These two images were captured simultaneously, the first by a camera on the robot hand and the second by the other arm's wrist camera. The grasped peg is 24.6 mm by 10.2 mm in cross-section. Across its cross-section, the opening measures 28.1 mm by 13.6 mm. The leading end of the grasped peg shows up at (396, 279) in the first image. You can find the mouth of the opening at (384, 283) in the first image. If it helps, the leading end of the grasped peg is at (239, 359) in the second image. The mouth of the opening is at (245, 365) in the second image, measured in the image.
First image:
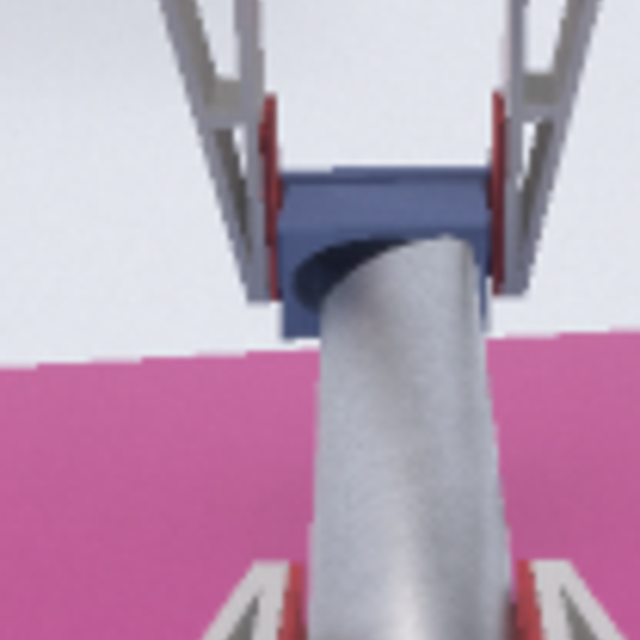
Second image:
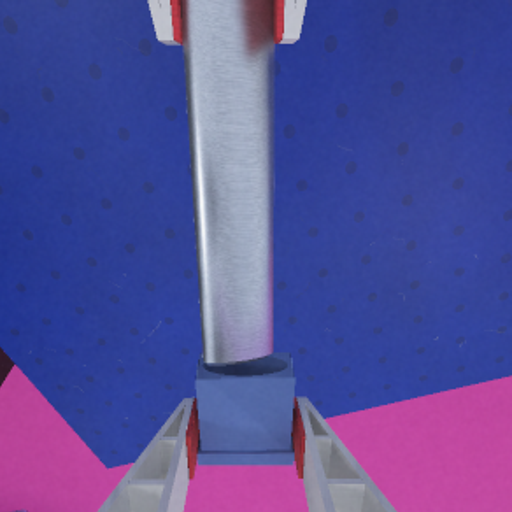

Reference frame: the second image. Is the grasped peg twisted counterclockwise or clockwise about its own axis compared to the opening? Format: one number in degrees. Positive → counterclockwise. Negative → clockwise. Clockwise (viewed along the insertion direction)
26
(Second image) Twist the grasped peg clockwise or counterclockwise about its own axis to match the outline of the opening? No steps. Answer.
clockwise
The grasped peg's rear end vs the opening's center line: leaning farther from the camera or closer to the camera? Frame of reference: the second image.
farther
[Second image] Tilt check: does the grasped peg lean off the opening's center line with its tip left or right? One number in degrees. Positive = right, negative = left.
1
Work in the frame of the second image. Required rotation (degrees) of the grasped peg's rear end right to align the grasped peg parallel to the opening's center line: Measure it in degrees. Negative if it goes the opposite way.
1
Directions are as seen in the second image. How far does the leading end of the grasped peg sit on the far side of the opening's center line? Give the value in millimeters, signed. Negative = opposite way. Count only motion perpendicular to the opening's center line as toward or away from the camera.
-1
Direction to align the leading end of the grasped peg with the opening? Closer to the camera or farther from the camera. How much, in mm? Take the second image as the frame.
farther, 1 mm
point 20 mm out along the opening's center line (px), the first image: (382, 321)
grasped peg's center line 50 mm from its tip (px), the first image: (403, 469)
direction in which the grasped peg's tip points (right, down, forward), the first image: [0.00, -0.64, 0.76]
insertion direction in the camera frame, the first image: [0.02, -0.47, 0.88]
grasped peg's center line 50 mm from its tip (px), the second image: (234, 185)
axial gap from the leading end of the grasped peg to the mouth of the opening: 3 mm
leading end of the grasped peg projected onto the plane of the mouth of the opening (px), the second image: (239, 366)
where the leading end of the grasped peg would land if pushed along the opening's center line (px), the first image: (396, 275)
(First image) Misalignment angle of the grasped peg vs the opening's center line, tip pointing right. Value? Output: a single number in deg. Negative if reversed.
-1
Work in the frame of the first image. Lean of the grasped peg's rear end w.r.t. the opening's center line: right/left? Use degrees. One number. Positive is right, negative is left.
1
